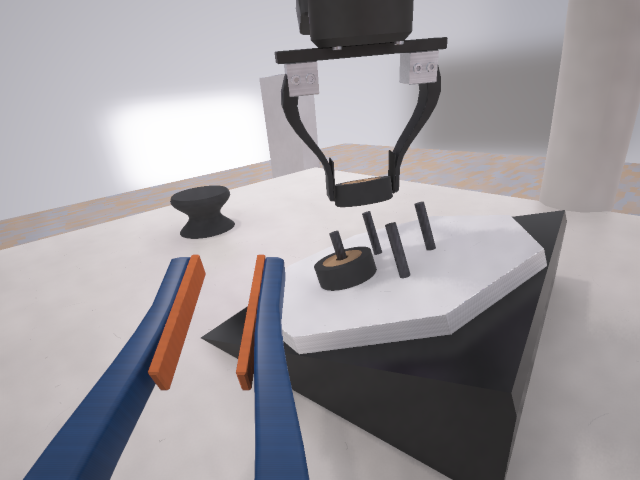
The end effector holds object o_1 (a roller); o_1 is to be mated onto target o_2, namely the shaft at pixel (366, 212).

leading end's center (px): (363, 201)
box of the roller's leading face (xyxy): [335, 196, 392, 207]
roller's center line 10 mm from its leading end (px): (361, 187)
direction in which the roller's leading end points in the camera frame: [0.16, 0.97, 0.20]
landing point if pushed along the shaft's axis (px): (368, 216)
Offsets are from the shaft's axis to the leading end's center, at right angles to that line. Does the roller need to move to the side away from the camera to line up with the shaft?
Yes
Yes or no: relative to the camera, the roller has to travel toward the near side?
No
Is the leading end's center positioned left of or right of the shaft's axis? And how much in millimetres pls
right, 0.7 mm
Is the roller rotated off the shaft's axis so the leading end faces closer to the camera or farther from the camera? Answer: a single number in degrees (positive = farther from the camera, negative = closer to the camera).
-2
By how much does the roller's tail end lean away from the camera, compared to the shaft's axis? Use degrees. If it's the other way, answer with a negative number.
2
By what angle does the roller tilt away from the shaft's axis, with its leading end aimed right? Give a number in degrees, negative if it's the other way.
-8
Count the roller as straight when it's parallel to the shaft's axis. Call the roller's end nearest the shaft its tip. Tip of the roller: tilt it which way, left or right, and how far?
8° to the right
